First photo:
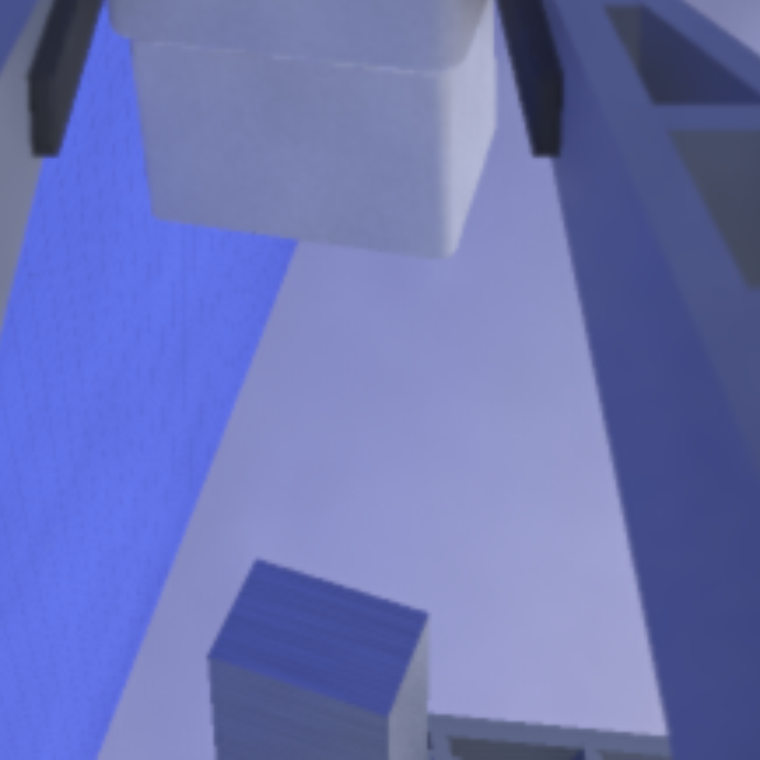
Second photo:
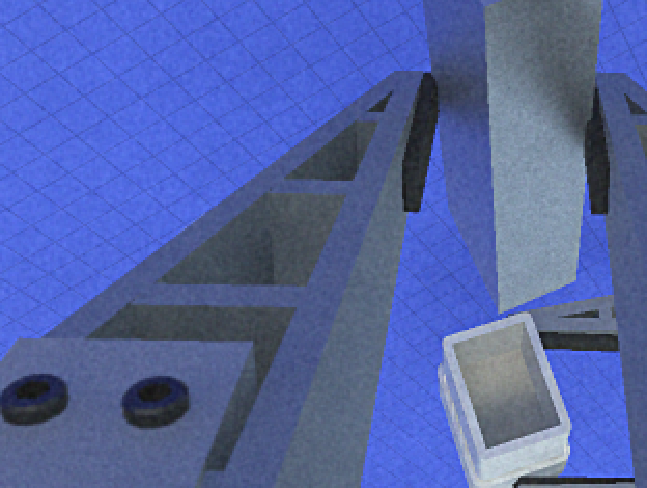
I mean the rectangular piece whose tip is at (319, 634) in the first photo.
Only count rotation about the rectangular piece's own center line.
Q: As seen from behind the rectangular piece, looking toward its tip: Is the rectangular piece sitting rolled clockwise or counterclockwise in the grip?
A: counterclockwise
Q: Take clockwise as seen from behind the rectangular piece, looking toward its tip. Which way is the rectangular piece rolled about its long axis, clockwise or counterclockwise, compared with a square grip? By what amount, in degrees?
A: 26° counterclockwise
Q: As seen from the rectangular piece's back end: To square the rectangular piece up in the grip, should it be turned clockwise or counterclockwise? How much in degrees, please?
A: 26° clockwise
